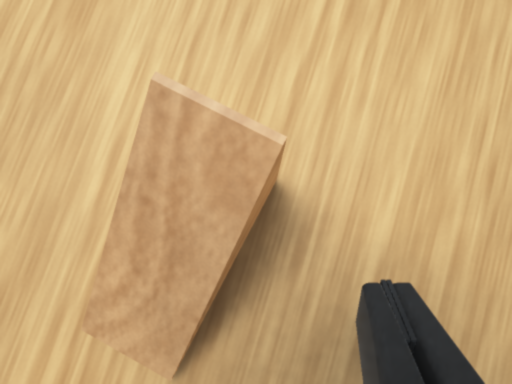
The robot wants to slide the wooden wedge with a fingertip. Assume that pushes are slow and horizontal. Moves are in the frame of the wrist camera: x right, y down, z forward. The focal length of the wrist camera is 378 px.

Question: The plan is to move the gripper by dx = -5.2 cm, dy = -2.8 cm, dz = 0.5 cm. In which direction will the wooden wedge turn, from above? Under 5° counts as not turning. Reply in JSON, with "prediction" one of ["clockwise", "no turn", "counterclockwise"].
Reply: {"prediction": "counterclockwise"}

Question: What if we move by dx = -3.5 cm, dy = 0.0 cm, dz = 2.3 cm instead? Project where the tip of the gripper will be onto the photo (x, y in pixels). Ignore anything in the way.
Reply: (243, 278)

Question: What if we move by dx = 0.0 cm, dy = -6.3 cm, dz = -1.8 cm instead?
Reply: (410, 12)

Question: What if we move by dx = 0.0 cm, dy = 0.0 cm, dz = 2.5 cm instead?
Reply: (355, 277)
